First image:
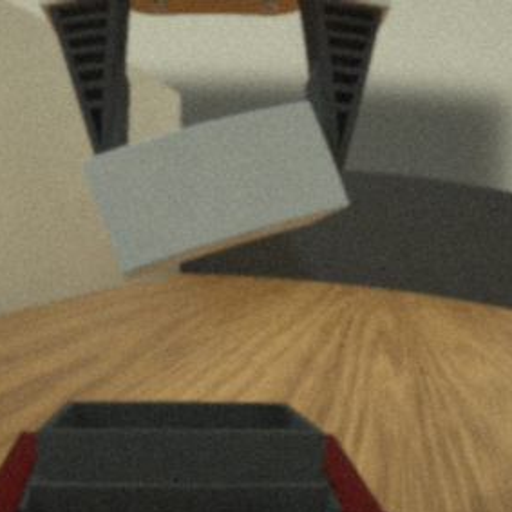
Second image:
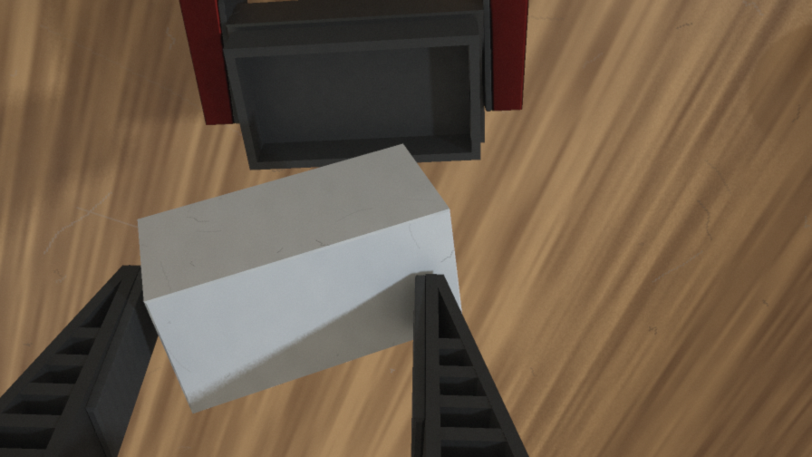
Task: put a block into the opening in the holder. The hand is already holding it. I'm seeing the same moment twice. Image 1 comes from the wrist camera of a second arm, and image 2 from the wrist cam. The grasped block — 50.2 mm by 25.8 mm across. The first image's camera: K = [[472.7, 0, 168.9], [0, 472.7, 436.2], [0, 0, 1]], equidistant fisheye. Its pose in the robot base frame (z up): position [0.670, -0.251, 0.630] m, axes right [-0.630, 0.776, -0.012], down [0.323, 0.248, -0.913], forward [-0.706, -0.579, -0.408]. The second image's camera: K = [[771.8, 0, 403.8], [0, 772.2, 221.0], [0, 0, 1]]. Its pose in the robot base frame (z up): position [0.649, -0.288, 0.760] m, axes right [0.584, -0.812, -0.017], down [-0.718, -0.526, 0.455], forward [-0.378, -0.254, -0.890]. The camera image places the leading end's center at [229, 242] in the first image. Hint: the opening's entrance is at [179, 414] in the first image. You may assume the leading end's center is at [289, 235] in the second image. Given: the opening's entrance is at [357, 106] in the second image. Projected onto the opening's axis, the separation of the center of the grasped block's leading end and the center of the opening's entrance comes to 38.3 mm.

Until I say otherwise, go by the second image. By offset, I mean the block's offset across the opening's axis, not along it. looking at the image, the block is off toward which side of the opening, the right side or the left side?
the left side
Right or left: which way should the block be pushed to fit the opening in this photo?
It should be pushed to the right.
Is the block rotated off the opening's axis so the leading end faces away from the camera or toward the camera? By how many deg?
away, 8°
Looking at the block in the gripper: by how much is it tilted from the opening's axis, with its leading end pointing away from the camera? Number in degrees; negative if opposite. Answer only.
8
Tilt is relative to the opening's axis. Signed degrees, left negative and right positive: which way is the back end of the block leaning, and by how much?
+19°
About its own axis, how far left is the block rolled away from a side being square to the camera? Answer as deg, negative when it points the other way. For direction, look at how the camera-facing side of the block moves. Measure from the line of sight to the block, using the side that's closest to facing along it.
-4
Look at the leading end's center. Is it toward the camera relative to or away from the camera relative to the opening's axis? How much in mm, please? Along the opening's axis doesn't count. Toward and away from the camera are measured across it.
away, 10.0 mm
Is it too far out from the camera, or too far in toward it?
Too far out from the camera, 10.0 mm.
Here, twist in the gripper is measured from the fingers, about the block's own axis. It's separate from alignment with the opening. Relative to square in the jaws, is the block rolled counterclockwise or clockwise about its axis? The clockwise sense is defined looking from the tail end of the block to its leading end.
counterclockwise
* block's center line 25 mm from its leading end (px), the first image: [192, 144]
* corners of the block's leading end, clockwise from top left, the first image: [122, 274], [349, 205], [307, 223], [125, 281]
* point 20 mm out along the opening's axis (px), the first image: [180, 321]
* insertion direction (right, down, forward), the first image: [-0.01, 0.97, 0.26]
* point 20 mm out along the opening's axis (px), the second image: [349, 152]
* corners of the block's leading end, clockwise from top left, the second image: [137, 218], [402, 143], [418, 249], [180, 324]
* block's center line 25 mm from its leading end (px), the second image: [318, 314]
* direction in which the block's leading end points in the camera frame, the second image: [-0.32, -0.52, 0.80]
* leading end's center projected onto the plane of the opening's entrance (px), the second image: [313, 136]
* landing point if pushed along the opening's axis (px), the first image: [225, 408]
